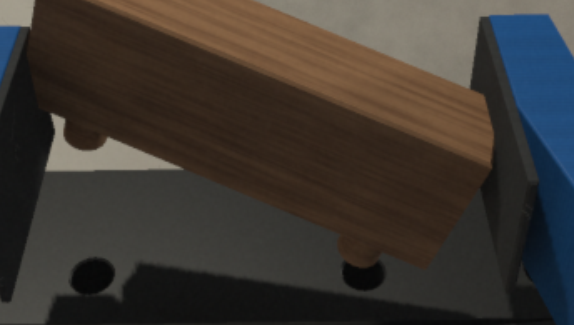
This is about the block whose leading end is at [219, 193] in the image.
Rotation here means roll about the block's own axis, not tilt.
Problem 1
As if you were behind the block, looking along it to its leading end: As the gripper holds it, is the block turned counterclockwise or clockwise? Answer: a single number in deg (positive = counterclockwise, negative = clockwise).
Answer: -16
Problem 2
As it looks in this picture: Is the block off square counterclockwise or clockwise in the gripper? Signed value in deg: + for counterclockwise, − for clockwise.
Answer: -16
